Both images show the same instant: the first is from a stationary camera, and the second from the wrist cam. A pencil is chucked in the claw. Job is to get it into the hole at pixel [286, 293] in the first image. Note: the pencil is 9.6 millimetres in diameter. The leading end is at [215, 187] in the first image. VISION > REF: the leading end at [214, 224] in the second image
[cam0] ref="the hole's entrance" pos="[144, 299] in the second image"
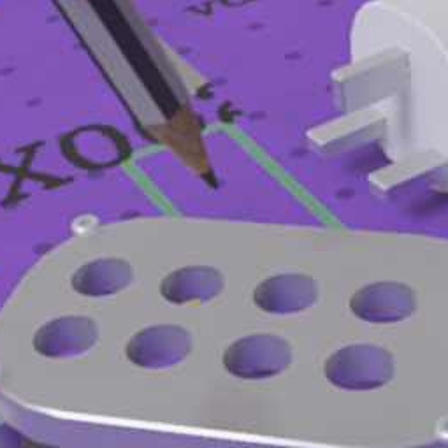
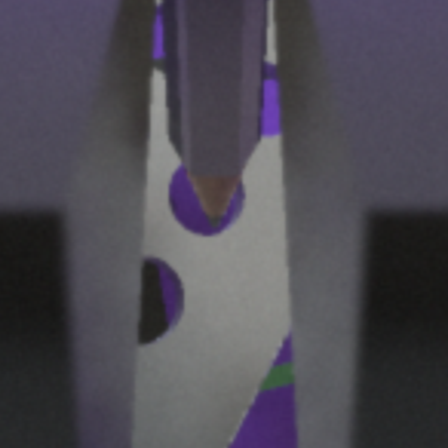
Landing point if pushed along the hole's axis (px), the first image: [230, 283]
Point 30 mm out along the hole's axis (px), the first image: [263, 119]
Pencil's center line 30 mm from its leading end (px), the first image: [124, 47]
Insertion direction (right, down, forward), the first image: [0.14, 0.84, 0.52]
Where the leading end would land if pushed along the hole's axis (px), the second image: [190, 238]
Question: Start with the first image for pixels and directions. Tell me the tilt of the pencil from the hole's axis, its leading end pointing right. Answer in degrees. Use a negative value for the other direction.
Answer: 17
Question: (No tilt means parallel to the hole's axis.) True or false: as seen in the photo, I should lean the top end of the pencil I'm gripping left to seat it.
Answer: False
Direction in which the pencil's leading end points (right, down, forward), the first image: [0.41, 0.62, 0.67]
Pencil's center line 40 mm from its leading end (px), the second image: [214, 19]
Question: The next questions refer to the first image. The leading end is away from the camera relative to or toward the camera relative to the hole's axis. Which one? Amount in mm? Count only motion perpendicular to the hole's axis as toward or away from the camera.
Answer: Away, 4.4 mm
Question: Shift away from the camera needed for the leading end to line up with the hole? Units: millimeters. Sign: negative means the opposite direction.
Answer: -4.4
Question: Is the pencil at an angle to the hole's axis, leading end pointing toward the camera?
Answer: No
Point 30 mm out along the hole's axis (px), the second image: [181, 284]
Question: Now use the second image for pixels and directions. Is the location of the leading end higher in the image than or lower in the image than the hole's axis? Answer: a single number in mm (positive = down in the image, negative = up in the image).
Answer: -7.1
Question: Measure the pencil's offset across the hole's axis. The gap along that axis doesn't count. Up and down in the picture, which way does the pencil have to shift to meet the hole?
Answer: Down
